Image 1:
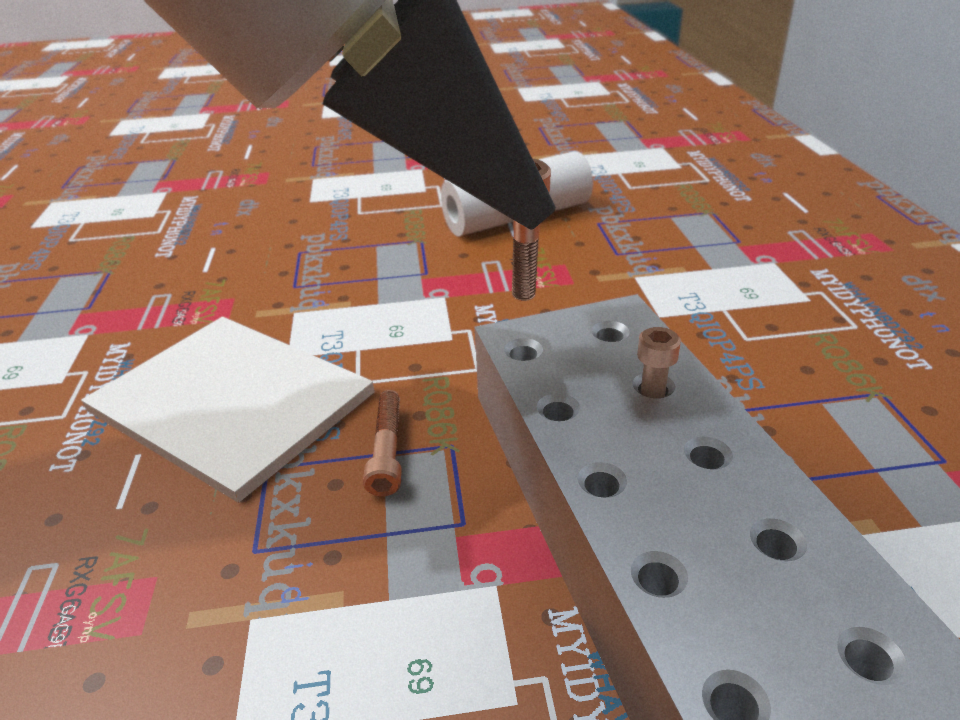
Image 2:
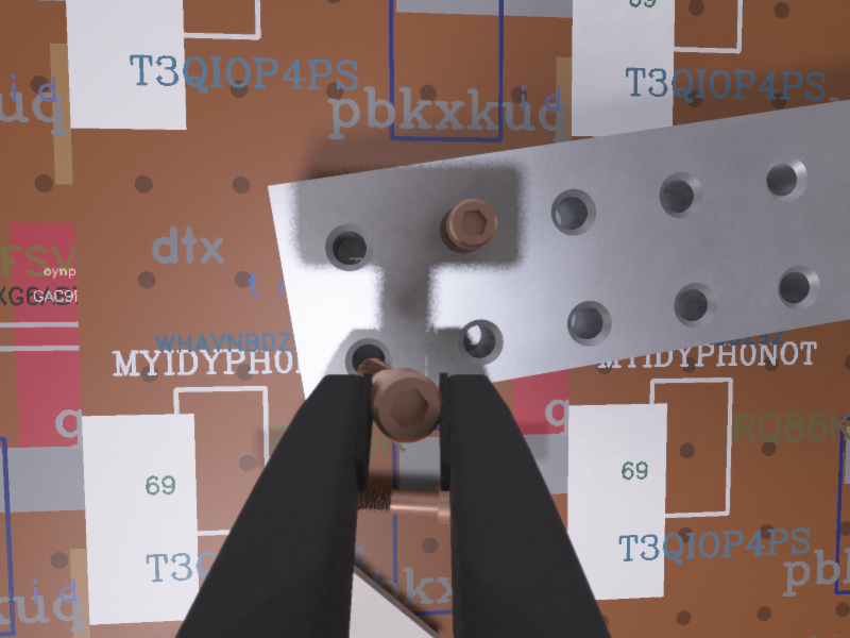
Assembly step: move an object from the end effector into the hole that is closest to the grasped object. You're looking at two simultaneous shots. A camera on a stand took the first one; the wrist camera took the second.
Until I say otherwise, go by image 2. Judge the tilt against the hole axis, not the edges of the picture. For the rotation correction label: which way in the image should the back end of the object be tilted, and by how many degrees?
Left, 8°
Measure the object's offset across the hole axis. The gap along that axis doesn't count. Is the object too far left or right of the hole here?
right
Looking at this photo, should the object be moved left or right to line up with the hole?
It should be moved left.
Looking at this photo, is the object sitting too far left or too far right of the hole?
It's sitting too far right.
